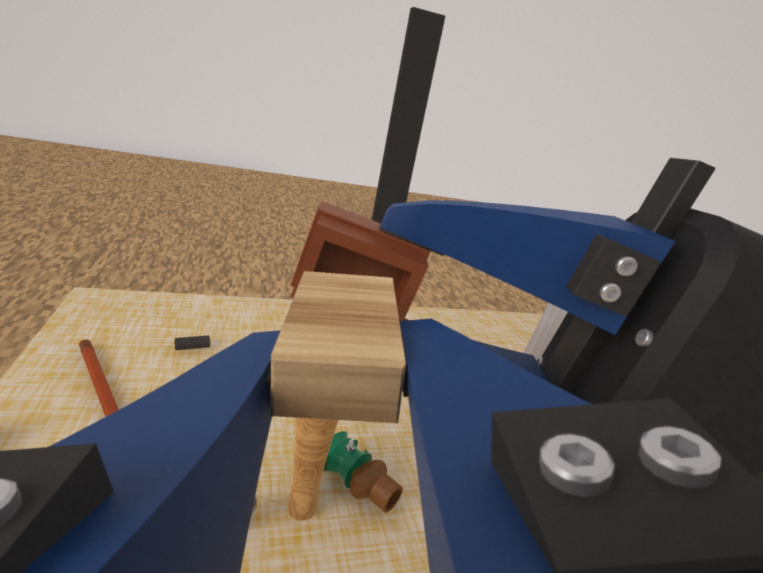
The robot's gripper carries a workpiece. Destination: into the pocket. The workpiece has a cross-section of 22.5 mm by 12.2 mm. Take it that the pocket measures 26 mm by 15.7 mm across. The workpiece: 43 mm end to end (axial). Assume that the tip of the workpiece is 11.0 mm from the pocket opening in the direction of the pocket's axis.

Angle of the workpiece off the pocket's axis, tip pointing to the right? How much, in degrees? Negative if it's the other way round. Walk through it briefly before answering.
Tip at [347, 295]
30 mm back along its center line: [340, 353]
If it were straight, that would be at [340, 352]
The difference has a component of 0.5 px to the right
At about 5.06 px/mm, that's 0.5 / 5.06 = 0.1 mm
Its tail end leans asin(0.1 / 30) = 0° that way
Answer: 0
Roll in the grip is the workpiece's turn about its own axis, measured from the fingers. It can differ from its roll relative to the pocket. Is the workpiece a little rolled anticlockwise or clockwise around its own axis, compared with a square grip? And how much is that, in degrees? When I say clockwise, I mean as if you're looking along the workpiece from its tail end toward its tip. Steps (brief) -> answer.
Across its tip, its midline runs from [305, 292] to [387, 298]
Square in the fingers, that would run from [306, 299] to [388, 292]
So it's rolled about 9° clockwise
Answer: 9° clockwise
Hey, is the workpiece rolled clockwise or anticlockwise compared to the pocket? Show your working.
Across its tip, its midline runs from [305, 292] to [387, 298]
Matched to the pocket, that would run from [308, 281] to [385, 309]
So it's rolled about 17° anticlockwise
Answer: Anticlockwise
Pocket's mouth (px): [359, 281]
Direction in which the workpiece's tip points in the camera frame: [-0.03, -0.36, 0.93]
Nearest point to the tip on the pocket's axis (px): [358, 296]
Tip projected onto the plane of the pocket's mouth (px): [348, 281]
